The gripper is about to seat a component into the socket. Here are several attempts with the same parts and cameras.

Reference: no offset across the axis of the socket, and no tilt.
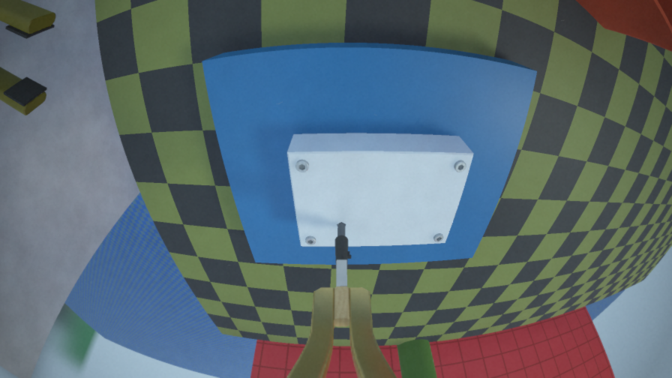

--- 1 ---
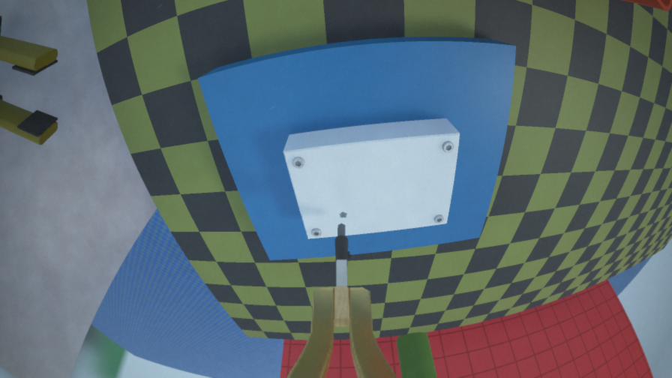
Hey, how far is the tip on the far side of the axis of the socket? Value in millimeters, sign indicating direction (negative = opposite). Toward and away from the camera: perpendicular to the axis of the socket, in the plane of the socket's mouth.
-1.2
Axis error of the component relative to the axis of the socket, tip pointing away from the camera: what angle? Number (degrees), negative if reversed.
+0.4
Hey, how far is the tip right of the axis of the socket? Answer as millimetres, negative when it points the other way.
-0.9
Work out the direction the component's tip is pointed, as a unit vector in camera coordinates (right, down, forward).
[0.01, -0.59, 0.81]

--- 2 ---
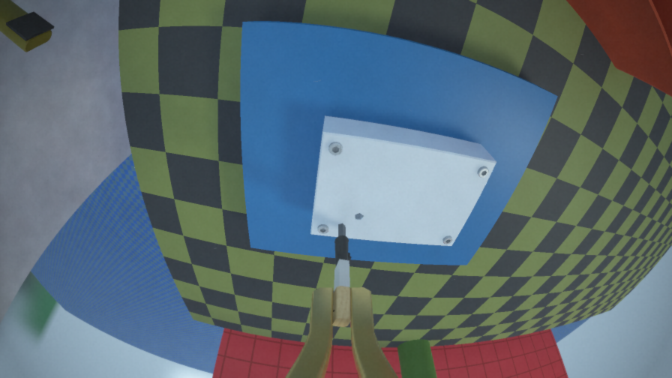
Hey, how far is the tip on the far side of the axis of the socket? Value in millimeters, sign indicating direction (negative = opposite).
+5.0
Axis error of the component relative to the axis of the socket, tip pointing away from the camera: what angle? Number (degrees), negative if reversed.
0.0
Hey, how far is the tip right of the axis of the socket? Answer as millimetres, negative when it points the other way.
-7.9
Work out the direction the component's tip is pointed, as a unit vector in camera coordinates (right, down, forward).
[0.01, -0.59, 0.81]

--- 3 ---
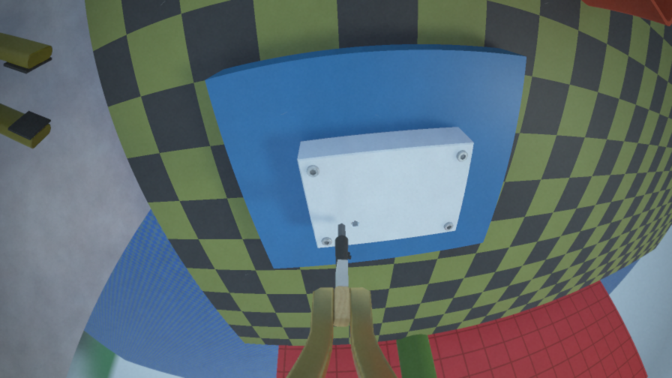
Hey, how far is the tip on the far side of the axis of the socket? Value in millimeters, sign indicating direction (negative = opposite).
-3.5
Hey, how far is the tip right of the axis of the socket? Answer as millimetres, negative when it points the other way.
-6.4
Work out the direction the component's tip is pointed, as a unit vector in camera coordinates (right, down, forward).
[0.01, -0.59, 0.81]

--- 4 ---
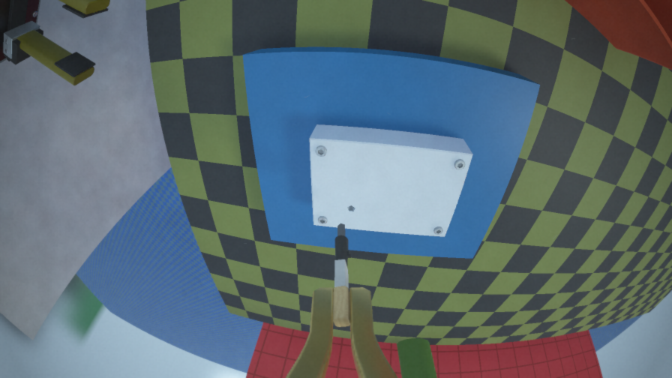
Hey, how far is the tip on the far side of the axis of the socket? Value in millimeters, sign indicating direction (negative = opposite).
-3.4
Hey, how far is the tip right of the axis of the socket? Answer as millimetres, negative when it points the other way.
-3.2
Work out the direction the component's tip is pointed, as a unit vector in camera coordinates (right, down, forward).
[0.01, -0.59, 0.81]

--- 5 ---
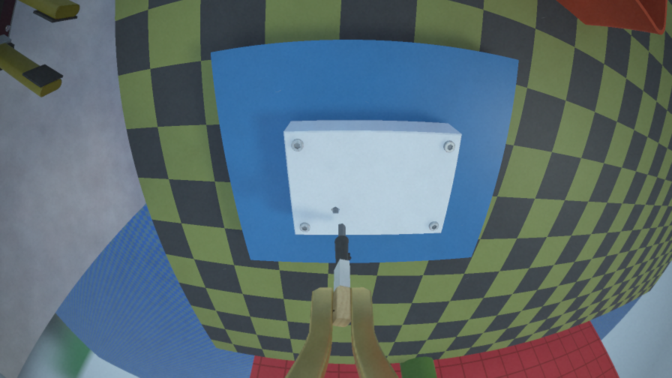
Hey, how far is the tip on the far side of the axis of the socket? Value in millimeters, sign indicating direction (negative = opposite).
+5.1
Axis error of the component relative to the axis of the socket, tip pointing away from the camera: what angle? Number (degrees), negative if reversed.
-6.7
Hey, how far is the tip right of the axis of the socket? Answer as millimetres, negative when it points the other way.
+2.9
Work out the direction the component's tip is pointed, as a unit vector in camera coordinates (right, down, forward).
[0.01, -0.59, 0.81]

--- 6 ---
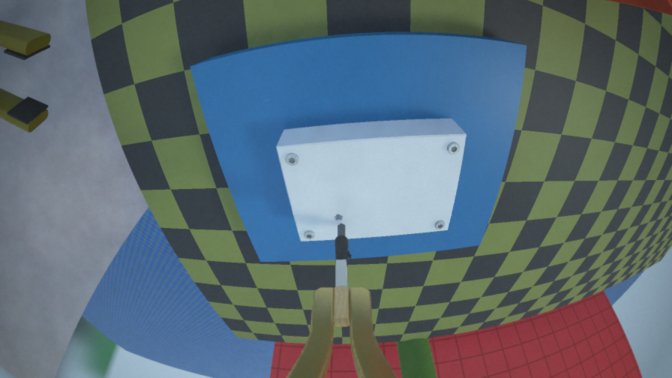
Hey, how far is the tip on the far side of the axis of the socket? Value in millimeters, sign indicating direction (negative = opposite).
+3.5
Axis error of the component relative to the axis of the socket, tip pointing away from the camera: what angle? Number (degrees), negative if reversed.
0.0
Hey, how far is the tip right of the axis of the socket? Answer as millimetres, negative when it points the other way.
+1.4
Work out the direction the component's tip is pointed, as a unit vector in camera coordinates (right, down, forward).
[0.01, -0.59, 0.81]

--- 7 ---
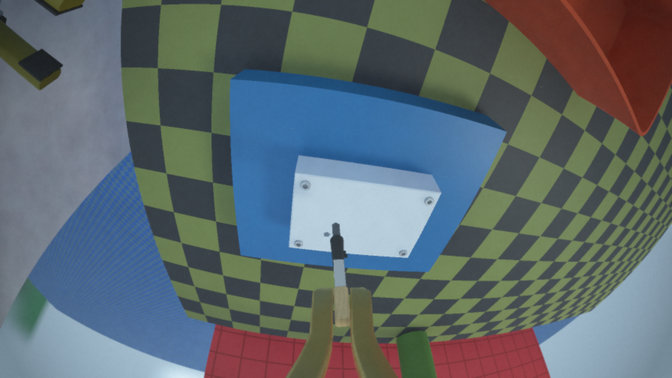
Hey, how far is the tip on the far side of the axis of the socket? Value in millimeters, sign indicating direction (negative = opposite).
-22.5
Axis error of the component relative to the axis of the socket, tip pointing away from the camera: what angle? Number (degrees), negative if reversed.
-0.5
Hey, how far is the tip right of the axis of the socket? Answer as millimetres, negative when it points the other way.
+4.5
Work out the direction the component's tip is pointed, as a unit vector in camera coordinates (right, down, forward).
[-0.05, -0.60, 0.80]
